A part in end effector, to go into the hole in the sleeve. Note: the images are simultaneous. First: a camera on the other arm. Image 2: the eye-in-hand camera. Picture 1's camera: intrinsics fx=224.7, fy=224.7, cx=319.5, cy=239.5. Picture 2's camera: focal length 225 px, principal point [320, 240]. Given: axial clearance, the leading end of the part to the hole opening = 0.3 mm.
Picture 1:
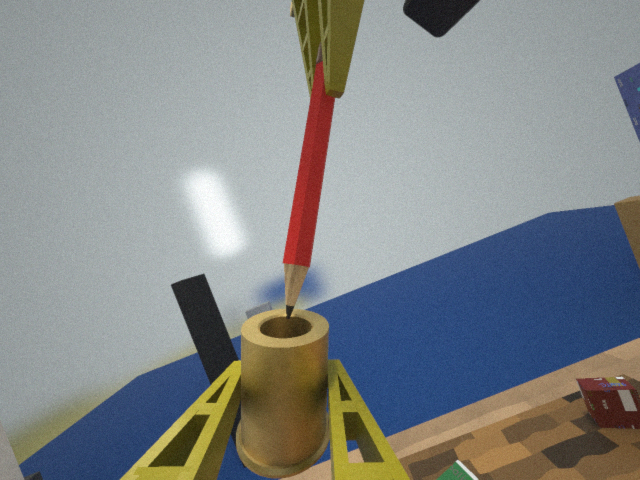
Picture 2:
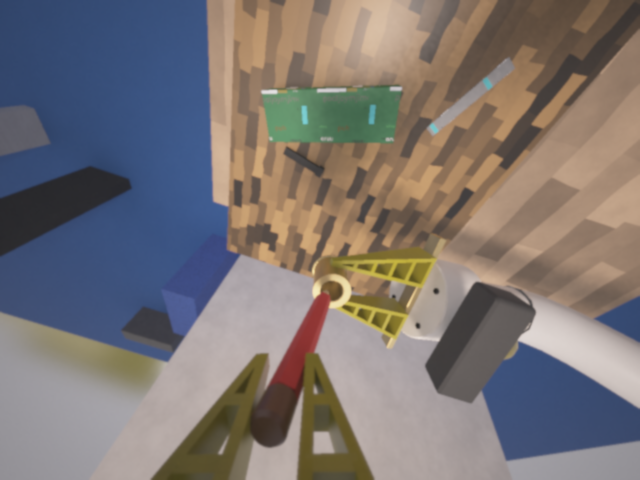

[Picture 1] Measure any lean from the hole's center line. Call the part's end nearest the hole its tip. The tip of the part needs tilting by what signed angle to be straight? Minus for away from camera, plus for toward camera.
-12°
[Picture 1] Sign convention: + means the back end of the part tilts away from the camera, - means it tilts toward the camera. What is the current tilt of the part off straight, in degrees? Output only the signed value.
+12
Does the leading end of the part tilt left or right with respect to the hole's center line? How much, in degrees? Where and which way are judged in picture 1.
9° left
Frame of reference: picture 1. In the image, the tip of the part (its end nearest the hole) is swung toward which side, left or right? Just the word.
left
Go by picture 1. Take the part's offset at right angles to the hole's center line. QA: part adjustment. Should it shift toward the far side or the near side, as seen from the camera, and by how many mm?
Near side, 3.6 mm
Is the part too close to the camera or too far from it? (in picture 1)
Too far
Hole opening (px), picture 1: [286, 324]
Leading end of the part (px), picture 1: [288, 318]
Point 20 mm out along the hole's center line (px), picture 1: [287, 261]
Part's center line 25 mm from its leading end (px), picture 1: [299, 245]
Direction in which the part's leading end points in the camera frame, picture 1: [-0.14, 0.98, -0.16]
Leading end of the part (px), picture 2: [327, 290]
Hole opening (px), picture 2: [332, 291]
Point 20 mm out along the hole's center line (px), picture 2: [333, 307]
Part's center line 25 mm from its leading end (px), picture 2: [321, 303]
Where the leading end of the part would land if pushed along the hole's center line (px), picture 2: [327, 290]
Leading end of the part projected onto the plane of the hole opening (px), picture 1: [288, 319]
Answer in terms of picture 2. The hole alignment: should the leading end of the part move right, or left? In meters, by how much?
0.0033 m right
